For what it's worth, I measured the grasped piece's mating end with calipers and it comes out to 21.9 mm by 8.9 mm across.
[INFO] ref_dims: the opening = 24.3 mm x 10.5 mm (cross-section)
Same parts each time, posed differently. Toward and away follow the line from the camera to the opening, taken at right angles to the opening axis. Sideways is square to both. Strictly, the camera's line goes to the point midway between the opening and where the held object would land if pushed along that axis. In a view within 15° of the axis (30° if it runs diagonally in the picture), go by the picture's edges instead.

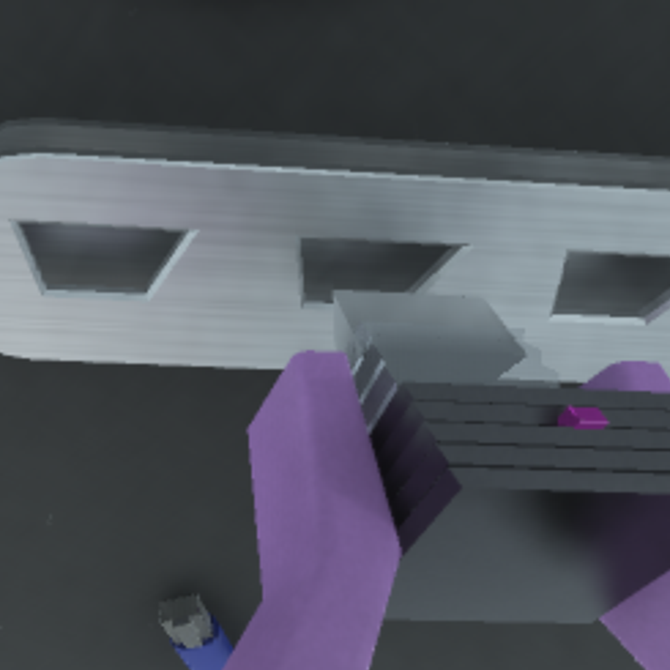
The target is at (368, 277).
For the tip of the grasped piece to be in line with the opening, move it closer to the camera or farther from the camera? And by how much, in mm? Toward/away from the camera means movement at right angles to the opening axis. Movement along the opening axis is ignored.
3.0 mm closer
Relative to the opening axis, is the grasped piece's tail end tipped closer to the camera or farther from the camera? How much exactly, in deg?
1° farther
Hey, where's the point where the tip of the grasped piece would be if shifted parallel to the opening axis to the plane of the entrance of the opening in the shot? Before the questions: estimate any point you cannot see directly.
(375, 290)

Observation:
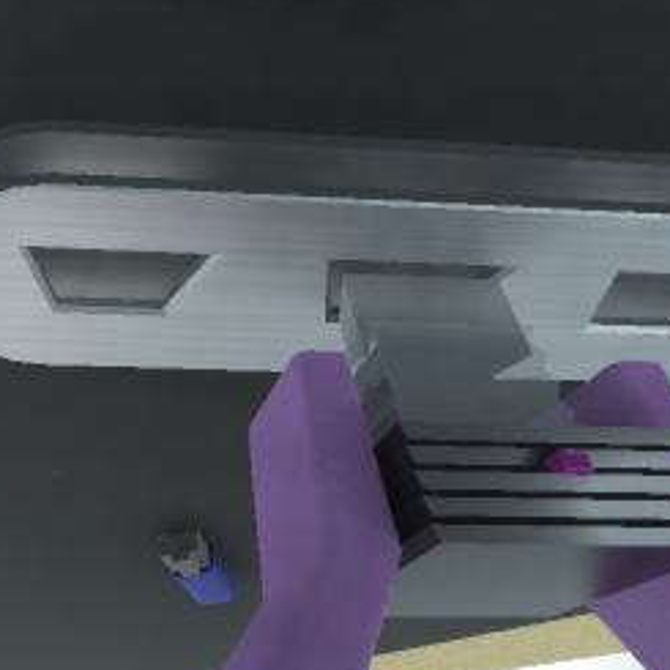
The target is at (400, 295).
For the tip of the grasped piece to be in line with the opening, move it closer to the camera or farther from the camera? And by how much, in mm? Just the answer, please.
0.0 mm
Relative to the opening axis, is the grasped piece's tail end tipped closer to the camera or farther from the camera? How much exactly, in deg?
0°
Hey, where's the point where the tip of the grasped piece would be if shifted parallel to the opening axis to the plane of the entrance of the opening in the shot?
(400, 295)

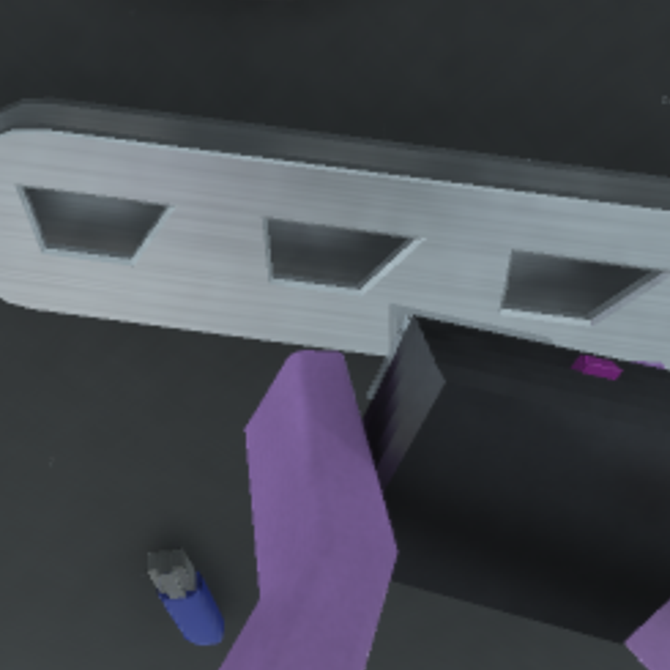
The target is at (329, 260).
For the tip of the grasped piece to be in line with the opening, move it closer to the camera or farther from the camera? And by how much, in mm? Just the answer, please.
9.3 mm closer
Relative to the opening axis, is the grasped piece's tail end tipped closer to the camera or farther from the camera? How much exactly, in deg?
17° closer
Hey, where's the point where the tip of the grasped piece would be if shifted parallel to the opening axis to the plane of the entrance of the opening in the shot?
(419, 270)

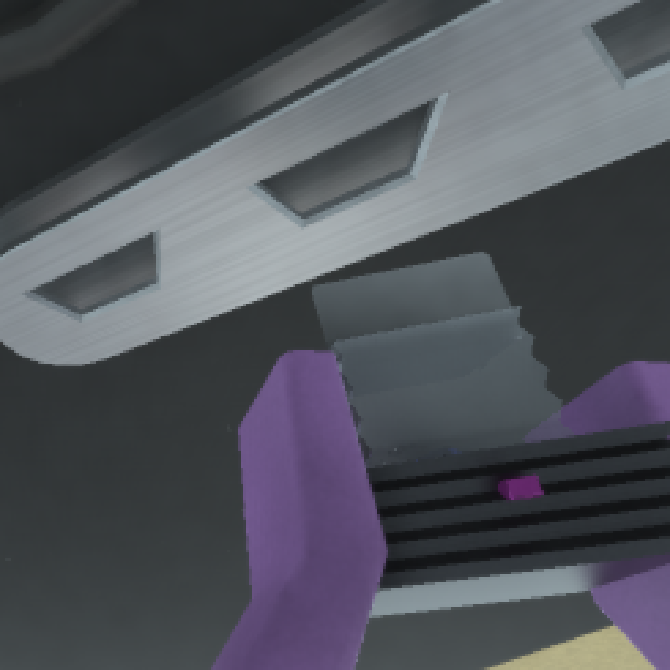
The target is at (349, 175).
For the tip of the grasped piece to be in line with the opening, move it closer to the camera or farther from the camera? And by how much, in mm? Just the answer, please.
5.3 mm closer
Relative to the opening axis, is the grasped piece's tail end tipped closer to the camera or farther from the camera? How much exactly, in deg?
8° farther
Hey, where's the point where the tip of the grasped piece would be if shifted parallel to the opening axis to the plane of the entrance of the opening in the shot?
(356, 200)

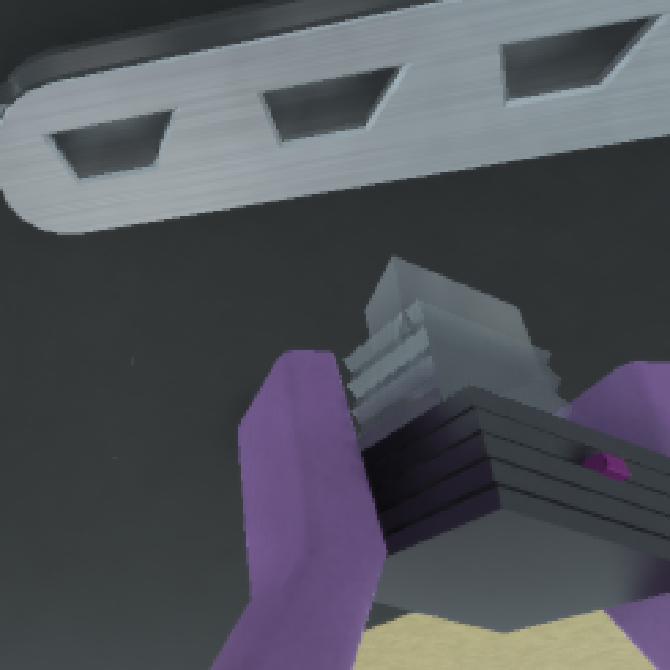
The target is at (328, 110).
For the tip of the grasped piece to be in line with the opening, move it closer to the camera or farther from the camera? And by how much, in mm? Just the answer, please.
1.0 mm farther
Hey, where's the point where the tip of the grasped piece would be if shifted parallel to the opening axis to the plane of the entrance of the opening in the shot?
(342, 96)

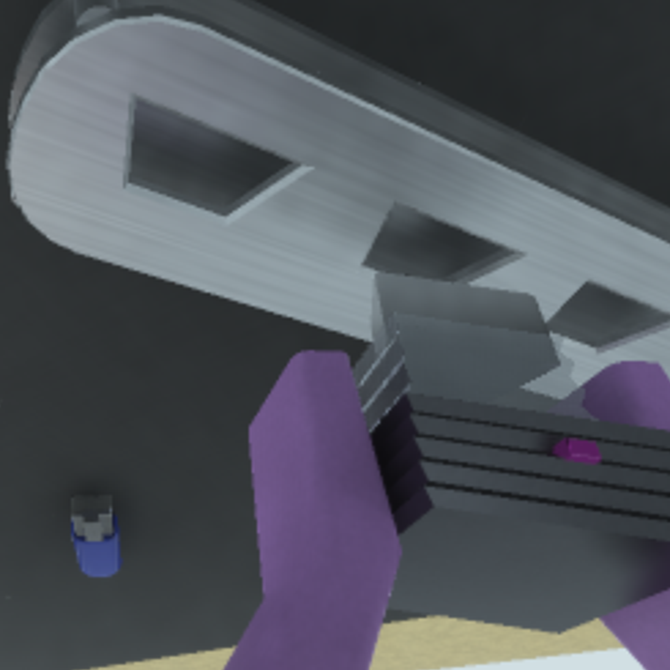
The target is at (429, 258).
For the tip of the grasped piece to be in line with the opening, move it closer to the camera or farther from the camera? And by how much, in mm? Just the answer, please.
2.4 mm farther
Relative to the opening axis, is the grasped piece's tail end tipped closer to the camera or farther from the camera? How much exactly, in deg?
8° closer
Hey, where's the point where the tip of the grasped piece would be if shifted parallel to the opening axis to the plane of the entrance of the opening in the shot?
(414, 254)

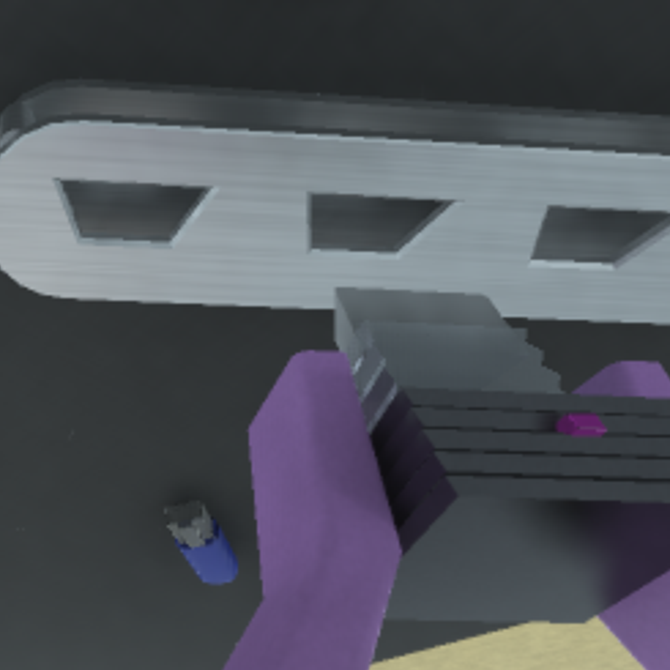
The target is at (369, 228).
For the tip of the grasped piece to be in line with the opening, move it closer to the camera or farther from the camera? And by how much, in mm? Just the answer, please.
4.7 mm farther
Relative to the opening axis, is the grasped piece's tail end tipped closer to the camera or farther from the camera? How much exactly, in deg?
5° closer
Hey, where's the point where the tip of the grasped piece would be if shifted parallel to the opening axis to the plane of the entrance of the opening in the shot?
(351, 214)

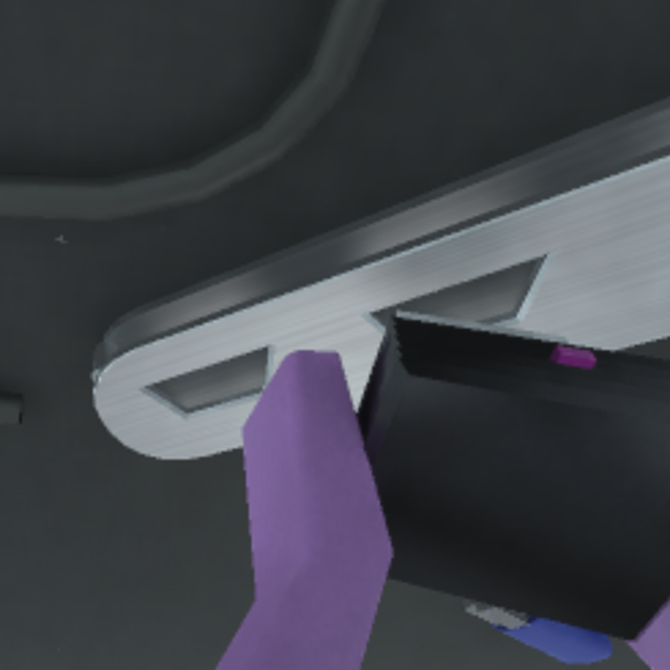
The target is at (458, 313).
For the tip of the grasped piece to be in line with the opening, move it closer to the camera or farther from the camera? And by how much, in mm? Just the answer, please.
2.2 mm farther
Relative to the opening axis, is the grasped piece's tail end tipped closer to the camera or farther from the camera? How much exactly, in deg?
22° closer
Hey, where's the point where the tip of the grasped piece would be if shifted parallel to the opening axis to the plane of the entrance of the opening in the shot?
(447, 307)
